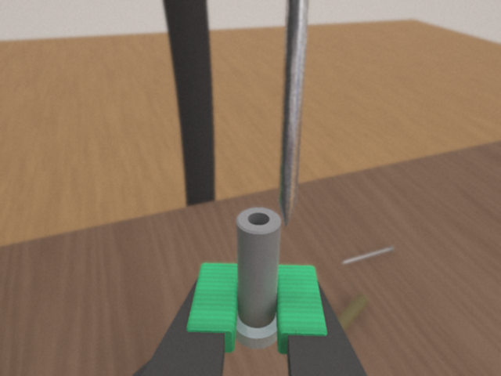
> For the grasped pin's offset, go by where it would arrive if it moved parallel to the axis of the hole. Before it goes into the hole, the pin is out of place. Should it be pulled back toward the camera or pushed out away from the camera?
Pushed out
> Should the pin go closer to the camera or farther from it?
Farther
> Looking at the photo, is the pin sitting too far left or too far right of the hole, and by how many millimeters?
Too far right, 5 mm
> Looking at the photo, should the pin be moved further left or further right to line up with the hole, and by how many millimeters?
Further left, 5 mm
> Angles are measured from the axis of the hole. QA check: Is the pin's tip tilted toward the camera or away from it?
The tip is tilted 10° toward the camera.
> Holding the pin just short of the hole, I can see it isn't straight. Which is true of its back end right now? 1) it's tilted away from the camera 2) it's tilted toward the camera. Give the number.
1
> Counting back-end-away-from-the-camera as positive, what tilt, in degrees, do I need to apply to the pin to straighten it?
-10 degrees
